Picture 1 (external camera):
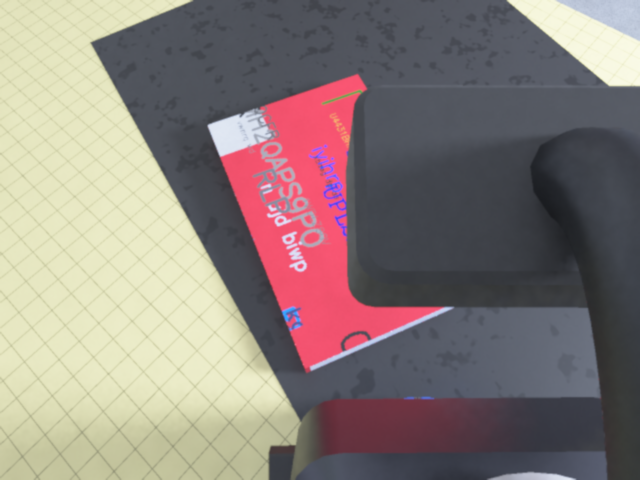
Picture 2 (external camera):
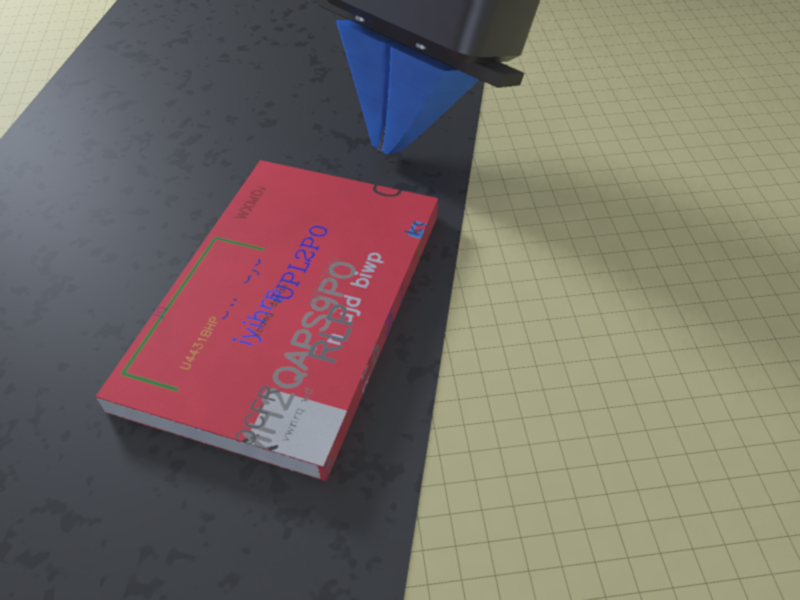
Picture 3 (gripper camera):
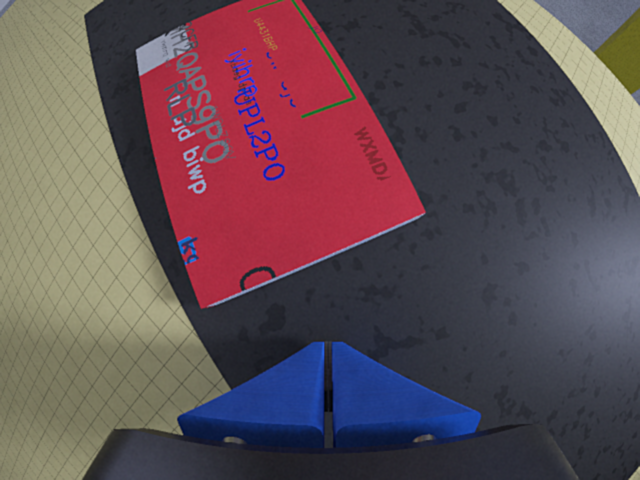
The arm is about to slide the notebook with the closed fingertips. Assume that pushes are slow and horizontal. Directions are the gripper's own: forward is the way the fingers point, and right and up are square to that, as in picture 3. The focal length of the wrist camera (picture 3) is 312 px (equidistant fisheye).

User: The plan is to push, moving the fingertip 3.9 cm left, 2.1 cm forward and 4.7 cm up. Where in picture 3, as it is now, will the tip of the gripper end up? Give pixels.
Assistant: (221, 210)

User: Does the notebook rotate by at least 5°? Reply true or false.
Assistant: true

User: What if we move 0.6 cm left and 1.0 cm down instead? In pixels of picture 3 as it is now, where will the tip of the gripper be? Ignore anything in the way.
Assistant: (312, 373)

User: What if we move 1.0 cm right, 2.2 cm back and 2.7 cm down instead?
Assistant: (357, 444)

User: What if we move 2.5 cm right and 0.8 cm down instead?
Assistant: (396, 365)
